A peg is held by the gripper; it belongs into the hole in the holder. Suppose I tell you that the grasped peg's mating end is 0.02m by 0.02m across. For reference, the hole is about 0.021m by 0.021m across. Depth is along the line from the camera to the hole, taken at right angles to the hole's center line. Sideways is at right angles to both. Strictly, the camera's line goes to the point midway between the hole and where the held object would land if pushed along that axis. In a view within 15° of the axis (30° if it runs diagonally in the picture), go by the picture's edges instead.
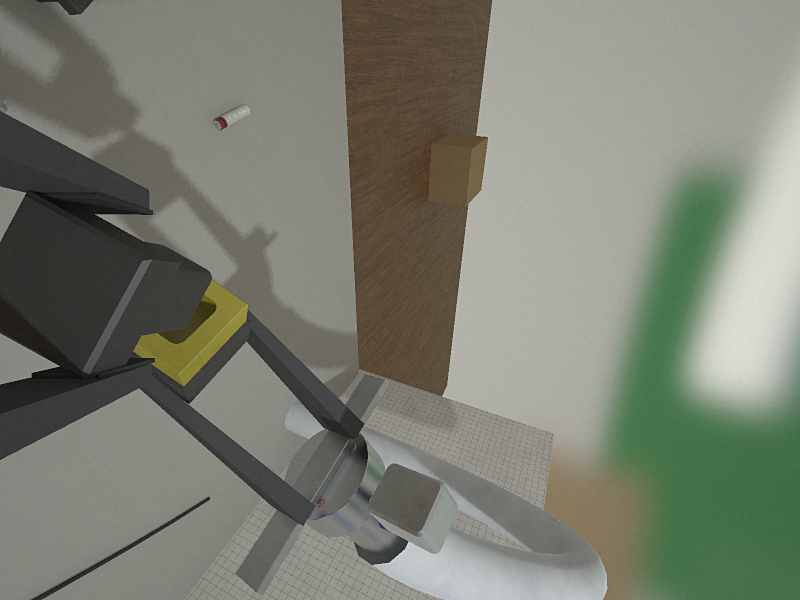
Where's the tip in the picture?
(169, 286)

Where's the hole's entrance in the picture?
(176, 309)

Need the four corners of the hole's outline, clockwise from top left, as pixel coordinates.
(127, 312), (174, 273), (220, 306), (177, 347)

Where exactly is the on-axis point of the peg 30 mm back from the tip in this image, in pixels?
(91, 286)

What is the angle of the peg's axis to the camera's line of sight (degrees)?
30°

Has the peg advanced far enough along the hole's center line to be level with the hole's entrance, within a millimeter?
no

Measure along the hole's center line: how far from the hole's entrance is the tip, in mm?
30.3 mm

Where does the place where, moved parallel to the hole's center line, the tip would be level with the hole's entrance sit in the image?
(179, 323)

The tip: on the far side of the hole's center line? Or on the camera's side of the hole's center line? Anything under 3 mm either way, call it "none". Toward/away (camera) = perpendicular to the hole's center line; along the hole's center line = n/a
camera's side

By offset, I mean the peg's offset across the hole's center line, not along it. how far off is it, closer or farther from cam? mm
closer, 5.8 mm

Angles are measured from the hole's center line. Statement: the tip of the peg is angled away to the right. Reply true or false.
true

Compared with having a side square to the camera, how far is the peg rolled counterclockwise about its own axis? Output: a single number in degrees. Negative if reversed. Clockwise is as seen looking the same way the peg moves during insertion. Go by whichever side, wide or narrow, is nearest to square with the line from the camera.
-29

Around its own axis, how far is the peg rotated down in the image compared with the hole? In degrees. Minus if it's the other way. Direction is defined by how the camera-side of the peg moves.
-6

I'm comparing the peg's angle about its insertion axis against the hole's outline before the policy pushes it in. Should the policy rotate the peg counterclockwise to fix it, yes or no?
No.

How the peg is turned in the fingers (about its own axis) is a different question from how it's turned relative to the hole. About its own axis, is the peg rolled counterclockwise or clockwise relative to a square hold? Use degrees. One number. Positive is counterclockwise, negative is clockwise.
-29

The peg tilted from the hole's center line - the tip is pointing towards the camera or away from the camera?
away

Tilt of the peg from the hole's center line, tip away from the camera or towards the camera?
away

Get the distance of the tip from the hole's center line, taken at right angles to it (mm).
5.8 mm
